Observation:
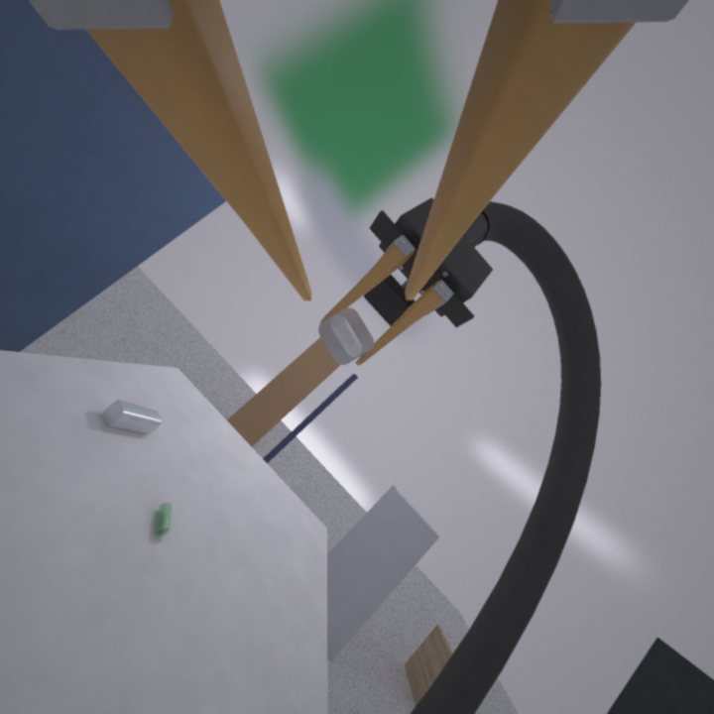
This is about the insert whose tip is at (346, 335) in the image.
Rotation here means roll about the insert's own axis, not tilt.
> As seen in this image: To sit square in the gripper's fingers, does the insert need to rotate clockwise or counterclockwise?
counterclockwise
